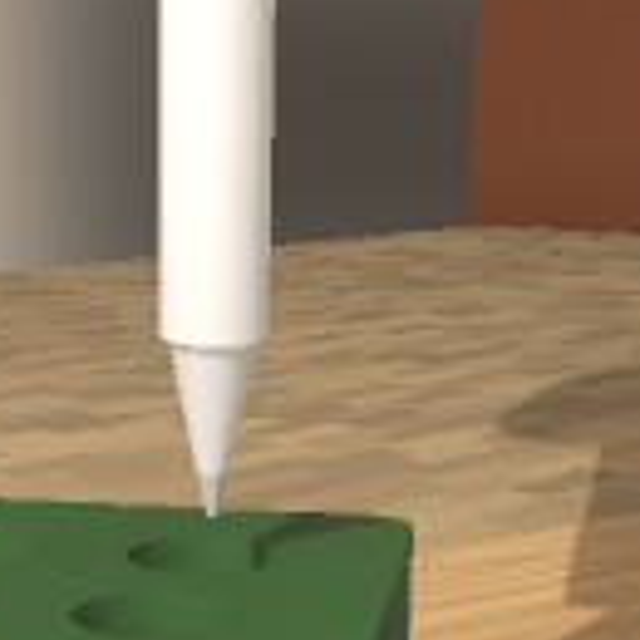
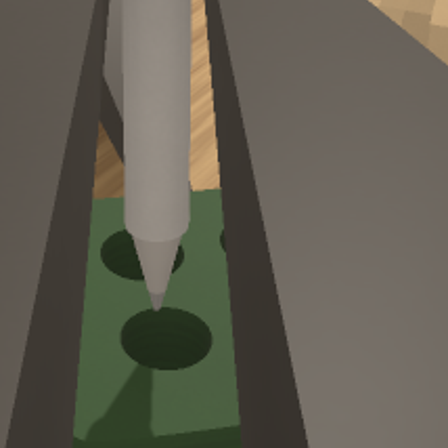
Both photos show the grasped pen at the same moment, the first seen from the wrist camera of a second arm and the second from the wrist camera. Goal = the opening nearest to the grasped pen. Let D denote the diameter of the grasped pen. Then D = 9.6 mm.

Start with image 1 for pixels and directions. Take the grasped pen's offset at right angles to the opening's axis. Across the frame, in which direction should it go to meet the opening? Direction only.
left

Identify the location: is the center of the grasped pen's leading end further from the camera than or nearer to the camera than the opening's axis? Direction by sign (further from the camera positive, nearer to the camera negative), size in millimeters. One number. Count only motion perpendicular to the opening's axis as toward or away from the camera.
-2.8

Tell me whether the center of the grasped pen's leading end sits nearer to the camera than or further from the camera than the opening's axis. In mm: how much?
2.8 mm nearer

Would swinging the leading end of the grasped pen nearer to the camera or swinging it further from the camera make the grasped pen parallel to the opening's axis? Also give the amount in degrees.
6 degrees nearer

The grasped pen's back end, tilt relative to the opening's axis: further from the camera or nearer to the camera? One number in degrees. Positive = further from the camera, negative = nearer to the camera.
-6
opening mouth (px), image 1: (203, 554)
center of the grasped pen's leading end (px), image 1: (211, 514)
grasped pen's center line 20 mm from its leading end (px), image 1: (213, 297)
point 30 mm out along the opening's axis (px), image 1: (206, 226)
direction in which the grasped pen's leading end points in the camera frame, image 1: [-0.02, 0.93, 0.36]
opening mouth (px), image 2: (166, 337)
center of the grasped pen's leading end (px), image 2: (156, 308)
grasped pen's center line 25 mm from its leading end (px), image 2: (156, 178)
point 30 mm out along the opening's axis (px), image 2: (175, 195)
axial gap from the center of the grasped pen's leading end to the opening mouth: 4.4 mm
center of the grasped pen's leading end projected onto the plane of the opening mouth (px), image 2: (155, 327)
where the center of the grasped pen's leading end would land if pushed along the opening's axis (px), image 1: (211, 562)
